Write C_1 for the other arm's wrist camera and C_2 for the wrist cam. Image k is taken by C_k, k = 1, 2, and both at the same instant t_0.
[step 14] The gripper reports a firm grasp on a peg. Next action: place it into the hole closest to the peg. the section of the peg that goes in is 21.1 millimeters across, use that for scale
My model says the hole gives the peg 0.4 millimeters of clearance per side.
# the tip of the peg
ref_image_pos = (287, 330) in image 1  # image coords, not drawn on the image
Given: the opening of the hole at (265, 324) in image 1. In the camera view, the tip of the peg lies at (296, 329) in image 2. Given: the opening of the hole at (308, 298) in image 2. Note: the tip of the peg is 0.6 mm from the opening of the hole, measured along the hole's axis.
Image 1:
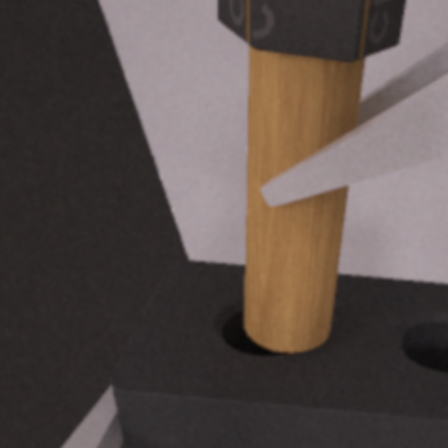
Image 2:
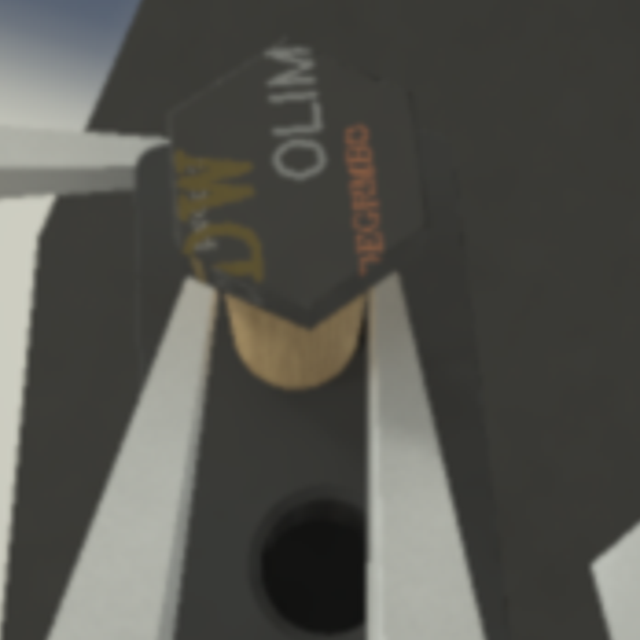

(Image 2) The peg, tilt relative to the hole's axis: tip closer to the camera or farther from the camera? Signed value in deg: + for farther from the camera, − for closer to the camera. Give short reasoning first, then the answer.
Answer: If it were straight, the peg would be seen about 16° from end-on
It's seen about 13° from end-on
Its rear end leans 16 - 13 = 3° closer to the camera, so its tip points farther from the camera
So: 3
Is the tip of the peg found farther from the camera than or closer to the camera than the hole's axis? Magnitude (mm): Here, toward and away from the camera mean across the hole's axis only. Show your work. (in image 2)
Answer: Image 2: tip at (296, 329), hole at (308, 298)
Image 1: tip at (287, 330), hole at (265, 324)
Let g be the gap along the axis, d the offset away from image 2's camera, and s the offset to the right in image 2
s ≈ -1.6 mm
In image 2 it looks -5.6 mm out along the axis: 0.3 g + 0.95 d + 0.01 s = -5.6
In image 1 it looks -1.5 mm out along the axis: 0.82 g + 0.17 d + 0.55 s = -1.5
Solving: g = 0.5 mm, d = -6.0 mm
So: Closer, 6.0 mm
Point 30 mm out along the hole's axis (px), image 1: (265, 212)
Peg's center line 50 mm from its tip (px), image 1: (302, 125)
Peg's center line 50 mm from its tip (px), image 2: (296, 242)
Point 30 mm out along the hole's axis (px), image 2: (314, 238)
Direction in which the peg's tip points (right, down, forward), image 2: [-0.02, 0.28, 0.96]
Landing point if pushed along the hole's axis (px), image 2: (296, 330)
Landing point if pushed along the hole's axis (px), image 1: (287, 332)
